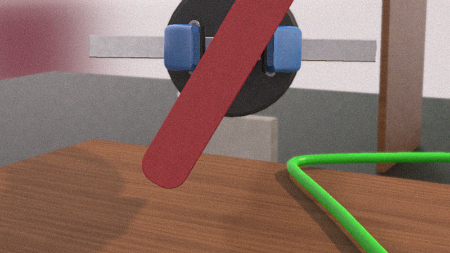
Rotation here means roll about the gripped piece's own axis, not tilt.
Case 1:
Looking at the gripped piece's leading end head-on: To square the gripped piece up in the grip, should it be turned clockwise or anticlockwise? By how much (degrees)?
Anticlockwise, 30 degrees

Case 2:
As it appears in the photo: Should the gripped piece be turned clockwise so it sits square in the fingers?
No

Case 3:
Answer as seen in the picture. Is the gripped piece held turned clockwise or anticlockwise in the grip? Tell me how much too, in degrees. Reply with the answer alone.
Clockwise, 30 degrees
